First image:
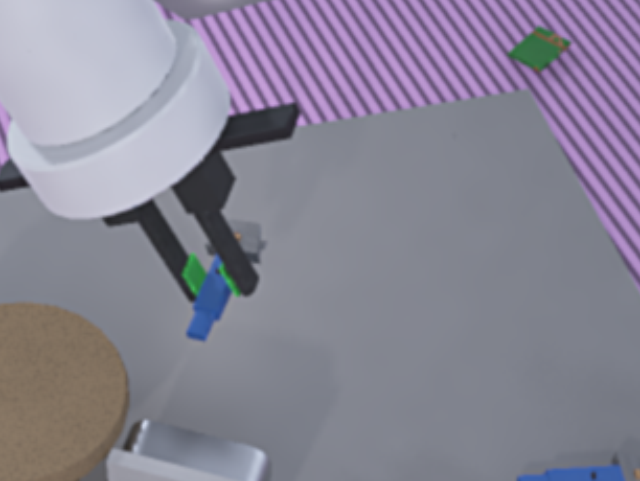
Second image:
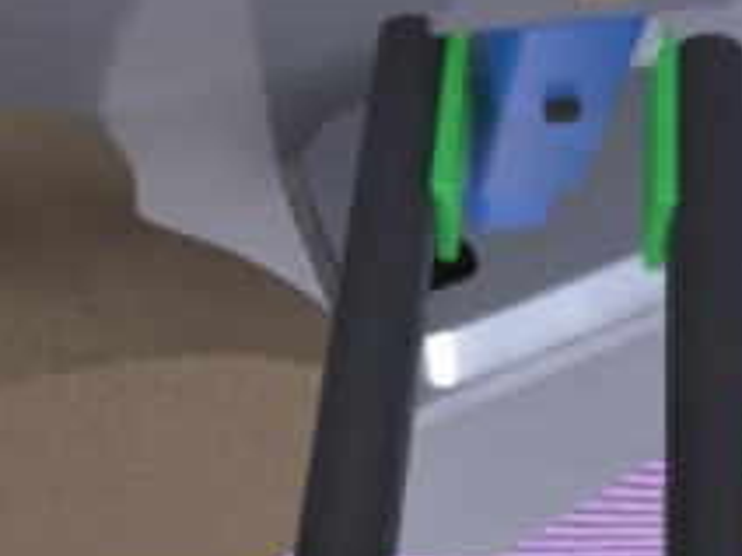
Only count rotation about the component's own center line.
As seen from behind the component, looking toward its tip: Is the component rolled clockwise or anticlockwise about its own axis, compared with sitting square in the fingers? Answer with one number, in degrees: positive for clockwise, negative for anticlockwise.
-16
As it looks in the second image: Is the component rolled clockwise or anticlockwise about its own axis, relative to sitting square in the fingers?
Anticlockwise
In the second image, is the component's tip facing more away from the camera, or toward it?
Away
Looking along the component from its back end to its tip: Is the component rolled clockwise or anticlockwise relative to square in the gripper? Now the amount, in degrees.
Anticlockwise, 16°
